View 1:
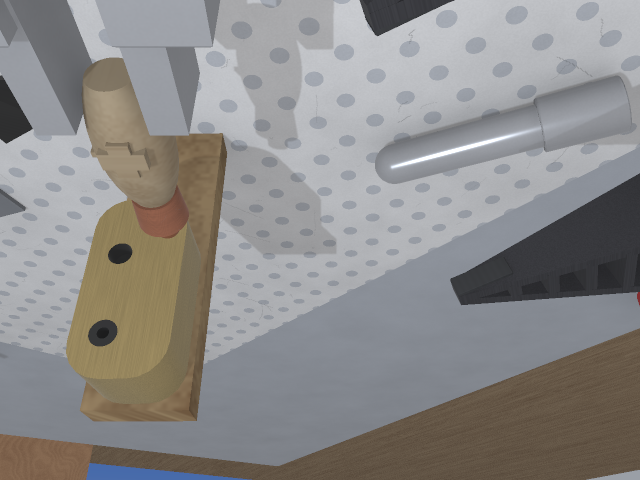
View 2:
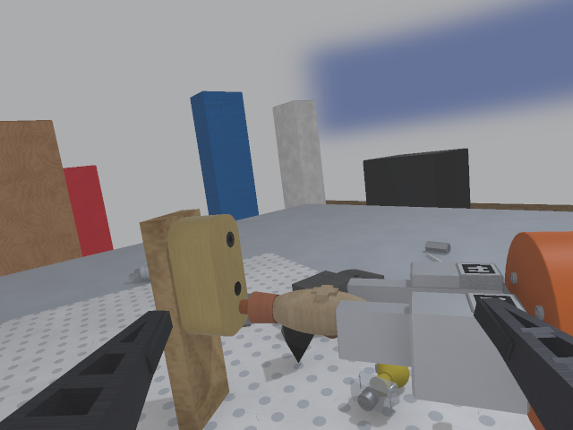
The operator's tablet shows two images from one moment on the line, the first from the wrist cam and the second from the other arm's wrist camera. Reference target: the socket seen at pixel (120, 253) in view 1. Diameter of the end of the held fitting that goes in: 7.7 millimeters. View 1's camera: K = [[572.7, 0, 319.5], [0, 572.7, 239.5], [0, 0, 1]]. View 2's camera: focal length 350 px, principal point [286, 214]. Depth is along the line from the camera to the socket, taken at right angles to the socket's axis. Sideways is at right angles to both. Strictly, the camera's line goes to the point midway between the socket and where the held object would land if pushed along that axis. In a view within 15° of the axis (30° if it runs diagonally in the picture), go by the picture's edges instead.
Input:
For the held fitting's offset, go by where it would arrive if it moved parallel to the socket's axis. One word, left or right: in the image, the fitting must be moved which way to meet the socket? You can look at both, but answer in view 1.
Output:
left
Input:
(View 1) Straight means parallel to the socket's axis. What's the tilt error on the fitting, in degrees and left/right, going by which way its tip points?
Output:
2° left
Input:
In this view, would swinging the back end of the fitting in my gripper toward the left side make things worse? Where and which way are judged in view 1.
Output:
No
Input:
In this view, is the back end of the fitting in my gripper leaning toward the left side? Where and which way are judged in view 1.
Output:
No
